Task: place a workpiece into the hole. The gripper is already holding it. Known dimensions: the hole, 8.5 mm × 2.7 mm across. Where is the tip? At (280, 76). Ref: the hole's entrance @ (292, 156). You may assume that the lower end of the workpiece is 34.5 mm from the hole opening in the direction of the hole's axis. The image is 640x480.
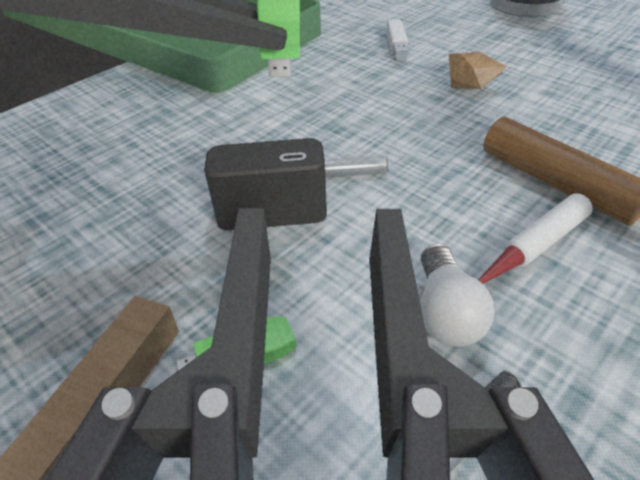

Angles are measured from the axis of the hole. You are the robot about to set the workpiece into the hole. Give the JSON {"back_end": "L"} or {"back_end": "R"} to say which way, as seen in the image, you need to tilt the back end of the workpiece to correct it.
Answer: {"back_end": "L"}
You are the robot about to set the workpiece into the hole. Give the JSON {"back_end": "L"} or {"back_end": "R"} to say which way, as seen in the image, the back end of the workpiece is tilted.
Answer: {"back_end": "R"}
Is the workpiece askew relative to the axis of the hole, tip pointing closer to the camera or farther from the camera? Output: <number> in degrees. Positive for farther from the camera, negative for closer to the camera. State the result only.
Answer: -11
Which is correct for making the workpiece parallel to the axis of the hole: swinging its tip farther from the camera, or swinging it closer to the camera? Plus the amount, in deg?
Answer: 11° farther
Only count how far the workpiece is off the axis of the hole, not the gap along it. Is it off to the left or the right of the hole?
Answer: left
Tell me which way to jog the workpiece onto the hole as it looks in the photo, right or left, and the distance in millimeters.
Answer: Right, 2 millimeters
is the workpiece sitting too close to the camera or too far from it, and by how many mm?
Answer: too far from the camera, 2 mm
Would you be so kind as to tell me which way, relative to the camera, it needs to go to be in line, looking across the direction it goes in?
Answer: Toward the camera
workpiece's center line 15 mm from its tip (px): (279, 33)
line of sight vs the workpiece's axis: 75°
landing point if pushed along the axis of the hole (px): (287, 155)
